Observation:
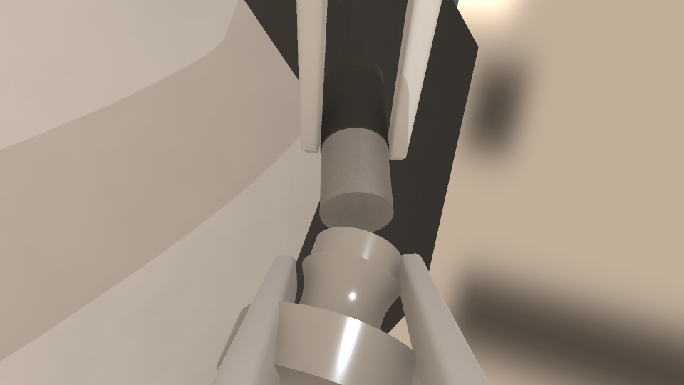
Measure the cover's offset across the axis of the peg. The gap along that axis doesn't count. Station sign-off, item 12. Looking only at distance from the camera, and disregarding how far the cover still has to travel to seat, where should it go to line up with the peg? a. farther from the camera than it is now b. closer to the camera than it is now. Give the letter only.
b
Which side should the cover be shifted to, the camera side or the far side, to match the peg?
The camera side, 2 mm.
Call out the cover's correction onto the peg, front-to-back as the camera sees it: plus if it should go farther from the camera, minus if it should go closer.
-2 mm
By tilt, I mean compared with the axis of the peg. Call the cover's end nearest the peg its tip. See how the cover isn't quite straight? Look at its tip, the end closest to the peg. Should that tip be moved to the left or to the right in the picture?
Left
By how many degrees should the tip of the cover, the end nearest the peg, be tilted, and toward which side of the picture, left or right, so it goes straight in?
16° to the left
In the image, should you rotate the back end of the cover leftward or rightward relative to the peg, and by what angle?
Rightward, 16°
